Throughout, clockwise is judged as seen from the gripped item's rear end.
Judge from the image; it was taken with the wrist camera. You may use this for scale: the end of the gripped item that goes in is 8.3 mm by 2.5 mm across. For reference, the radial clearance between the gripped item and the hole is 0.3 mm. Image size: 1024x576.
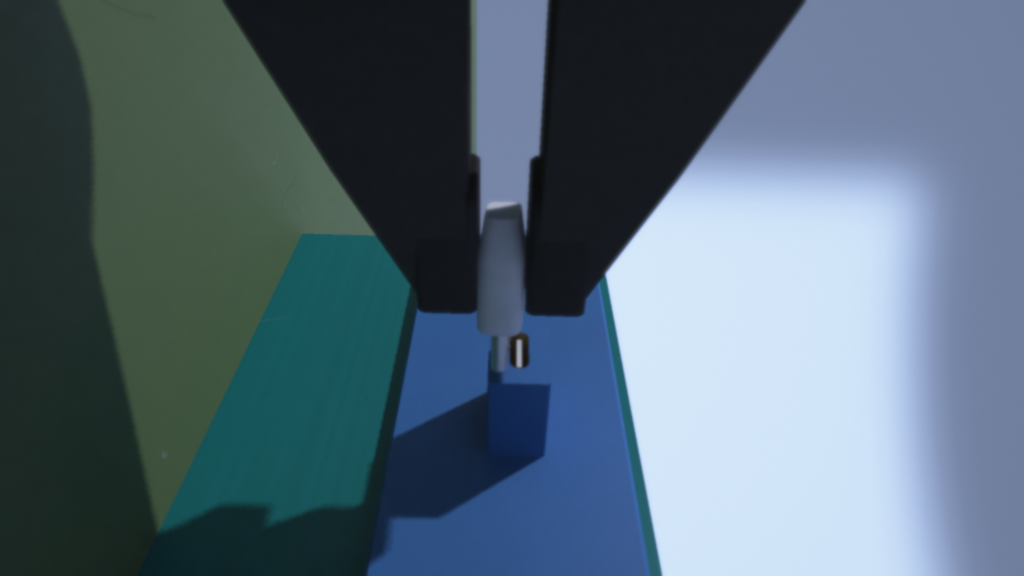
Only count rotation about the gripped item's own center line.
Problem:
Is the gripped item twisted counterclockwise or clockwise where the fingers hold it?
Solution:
Clockwise
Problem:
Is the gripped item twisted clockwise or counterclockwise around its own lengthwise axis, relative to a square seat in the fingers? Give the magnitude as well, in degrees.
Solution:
Clockwise, 4°
